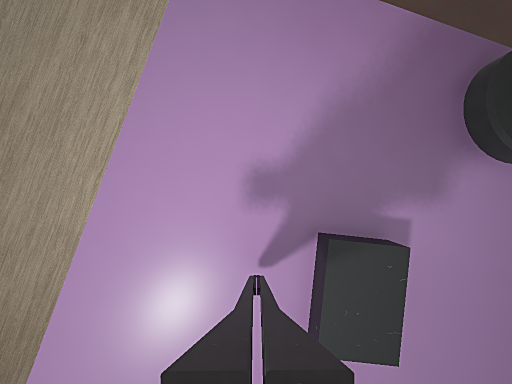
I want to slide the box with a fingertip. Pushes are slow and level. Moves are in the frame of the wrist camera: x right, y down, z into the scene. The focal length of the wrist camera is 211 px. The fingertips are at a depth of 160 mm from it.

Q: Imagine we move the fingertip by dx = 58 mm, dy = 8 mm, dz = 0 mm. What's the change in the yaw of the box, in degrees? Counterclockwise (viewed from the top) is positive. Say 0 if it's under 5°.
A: 0

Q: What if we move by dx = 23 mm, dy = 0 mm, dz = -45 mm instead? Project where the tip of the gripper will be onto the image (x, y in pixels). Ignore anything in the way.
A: (300, 312)

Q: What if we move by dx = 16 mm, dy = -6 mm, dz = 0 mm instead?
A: (278, 271)

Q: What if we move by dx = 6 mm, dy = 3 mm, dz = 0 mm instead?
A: (264, 282)

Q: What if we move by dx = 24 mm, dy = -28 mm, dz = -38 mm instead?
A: (299, 256)
